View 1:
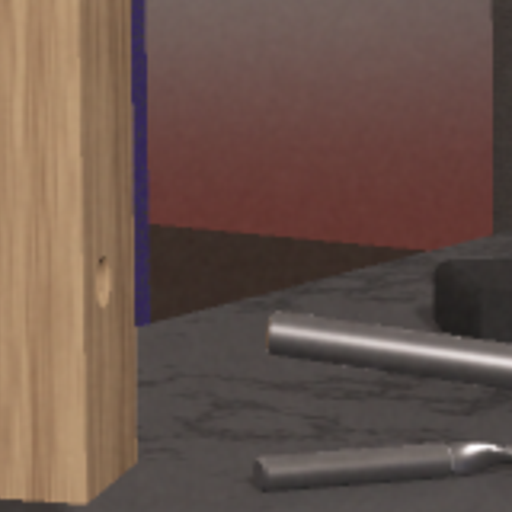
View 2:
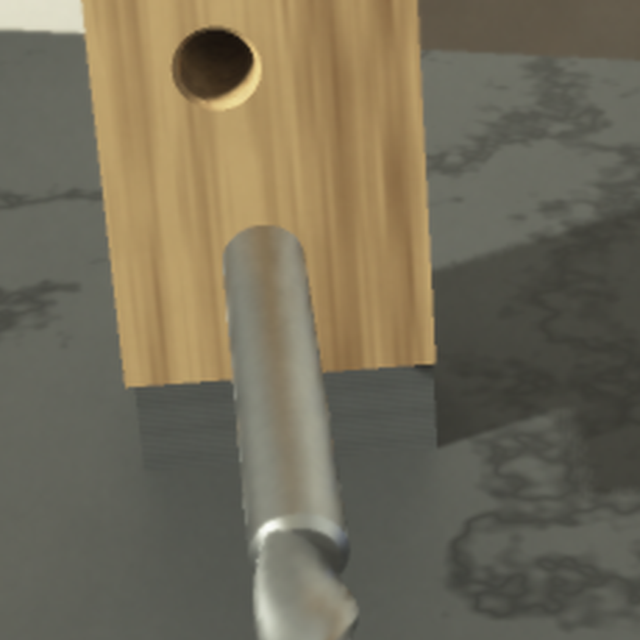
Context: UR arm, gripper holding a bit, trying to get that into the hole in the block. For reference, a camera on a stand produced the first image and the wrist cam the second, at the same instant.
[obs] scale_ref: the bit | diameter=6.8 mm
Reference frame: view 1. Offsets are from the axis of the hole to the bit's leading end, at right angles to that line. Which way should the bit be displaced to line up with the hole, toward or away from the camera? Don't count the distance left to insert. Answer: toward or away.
toward
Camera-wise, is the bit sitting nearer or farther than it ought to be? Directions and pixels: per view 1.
farther
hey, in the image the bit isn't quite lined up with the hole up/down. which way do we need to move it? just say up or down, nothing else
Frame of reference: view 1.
up
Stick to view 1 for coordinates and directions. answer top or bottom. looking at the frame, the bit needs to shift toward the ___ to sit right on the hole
top
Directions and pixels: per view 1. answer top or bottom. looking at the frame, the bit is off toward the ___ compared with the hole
bottom
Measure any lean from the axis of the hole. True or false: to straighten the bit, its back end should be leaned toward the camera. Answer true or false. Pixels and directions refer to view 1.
true
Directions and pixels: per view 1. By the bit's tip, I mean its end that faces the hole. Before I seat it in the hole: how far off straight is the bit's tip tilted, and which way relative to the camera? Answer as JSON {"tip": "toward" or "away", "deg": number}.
{"tip": "toward", "deg": 3}
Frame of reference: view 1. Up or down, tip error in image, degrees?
Up 6°
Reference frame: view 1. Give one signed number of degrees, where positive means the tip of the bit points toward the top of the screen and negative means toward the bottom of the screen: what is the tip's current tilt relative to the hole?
6
